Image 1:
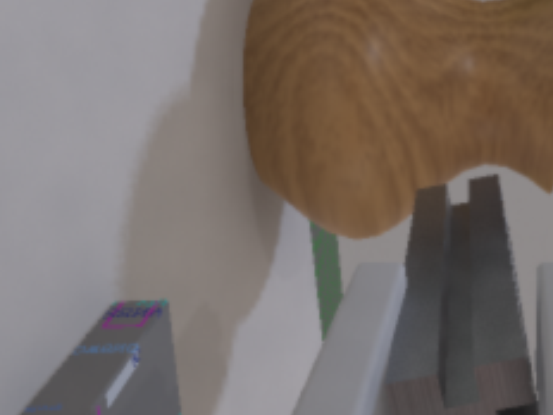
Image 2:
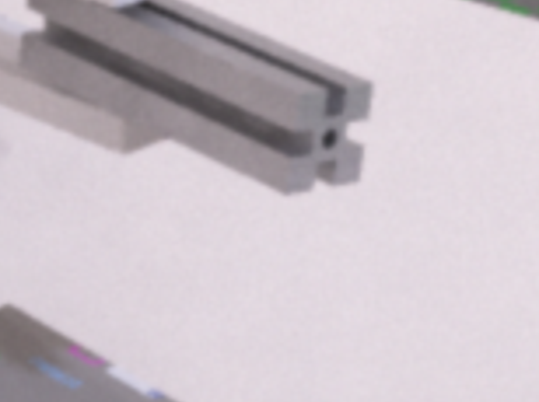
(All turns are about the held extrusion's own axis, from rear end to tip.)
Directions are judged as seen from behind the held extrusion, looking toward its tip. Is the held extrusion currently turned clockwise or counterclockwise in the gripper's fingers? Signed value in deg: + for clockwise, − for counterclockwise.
-10
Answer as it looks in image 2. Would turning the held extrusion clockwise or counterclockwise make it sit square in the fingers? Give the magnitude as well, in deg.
10° counterclockwise
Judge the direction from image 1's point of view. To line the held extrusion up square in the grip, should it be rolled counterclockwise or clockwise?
clockwise
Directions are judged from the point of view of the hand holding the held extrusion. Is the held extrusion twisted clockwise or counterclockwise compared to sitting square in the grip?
counterclockwise
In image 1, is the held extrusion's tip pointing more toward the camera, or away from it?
away
